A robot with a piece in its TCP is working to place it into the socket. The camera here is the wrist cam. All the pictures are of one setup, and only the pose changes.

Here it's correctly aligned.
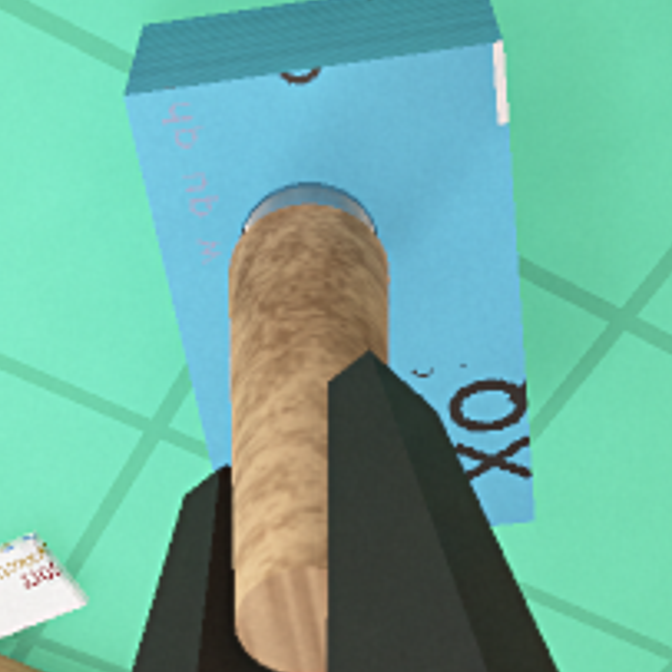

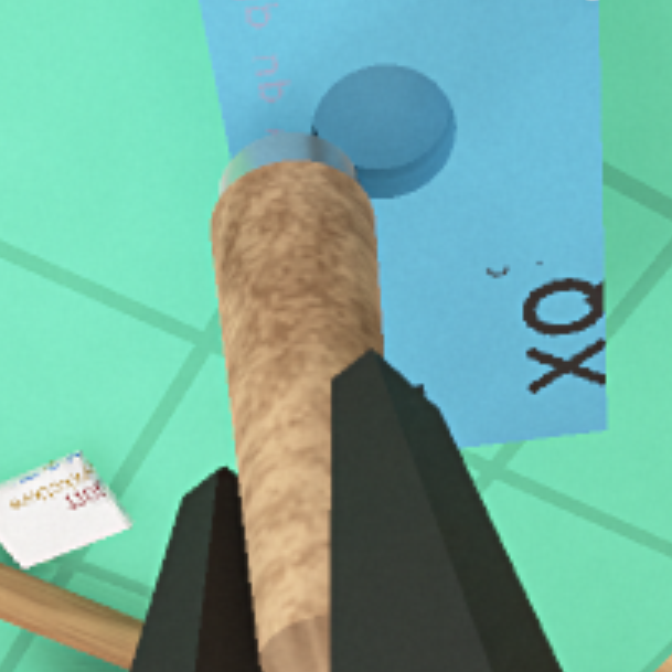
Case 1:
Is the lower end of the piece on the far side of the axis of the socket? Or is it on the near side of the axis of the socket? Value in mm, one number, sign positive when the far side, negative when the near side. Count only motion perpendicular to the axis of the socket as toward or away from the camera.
5.4
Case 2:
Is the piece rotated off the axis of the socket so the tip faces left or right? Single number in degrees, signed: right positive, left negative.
-3
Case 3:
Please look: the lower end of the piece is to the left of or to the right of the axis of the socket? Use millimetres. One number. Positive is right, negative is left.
-11.1
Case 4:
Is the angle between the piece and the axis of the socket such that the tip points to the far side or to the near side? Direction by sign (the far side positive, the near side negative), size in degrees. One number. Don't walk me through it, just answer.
-9
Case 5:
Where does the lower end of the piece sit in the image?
[289, 188]
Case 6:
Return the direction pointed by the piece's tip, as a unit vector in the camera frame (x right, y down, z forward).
[-0.07, -0.73, 0.68]

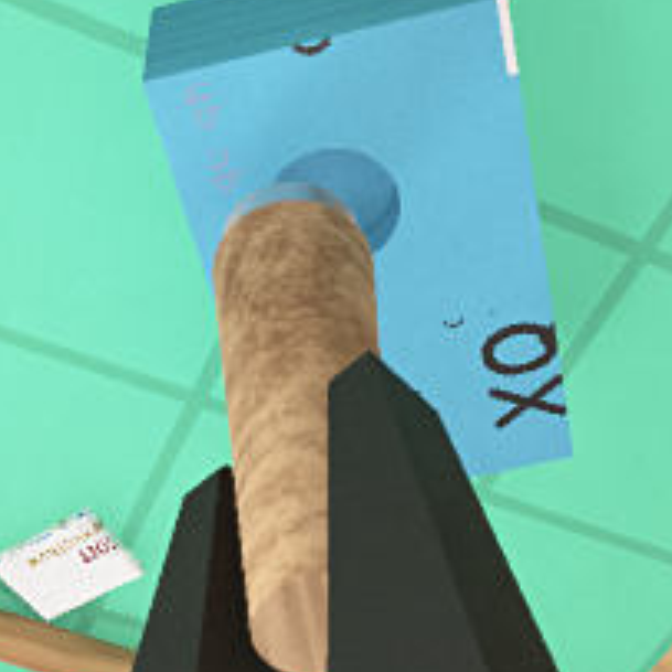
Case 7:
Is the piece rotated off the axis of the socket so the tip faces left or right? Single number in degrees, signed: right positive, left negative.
-1
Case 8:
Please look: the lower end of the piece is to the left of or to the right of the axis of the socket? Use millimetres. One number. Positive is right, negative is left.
-5.4
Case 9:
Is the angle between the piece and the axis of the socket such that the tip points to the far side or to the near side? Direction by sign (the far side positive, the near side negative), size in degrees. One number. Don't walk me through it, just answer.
1
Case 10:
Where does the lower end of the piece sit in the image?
[290, 240]
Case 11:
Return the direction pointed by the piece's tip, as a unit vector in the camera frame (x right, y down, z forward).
[-0.05, -0.61, 0.79]

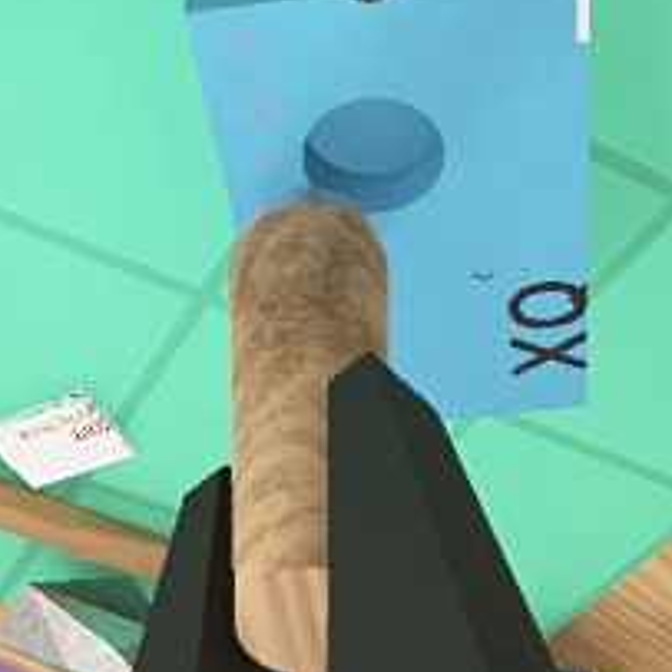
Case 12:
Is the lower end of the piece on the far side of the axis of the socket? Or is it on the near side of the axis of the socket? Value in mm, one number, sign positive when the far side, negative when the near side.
10.0
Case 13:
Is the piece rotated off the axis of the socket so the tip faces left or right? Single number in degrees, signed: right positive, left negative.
-1
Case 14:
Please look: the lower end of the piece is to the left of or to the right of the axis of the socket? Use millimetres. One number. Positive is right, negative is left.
-7.7
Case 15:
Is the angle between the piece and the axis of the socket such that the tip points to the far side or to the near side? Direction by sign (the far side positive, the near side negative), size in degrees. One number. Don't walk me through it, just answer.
13
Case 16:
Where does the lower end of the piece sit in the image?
[309, 245]
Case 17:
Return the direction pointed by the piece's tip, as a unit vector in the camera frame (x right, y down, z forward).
[0.00, -0.59, 0.81]
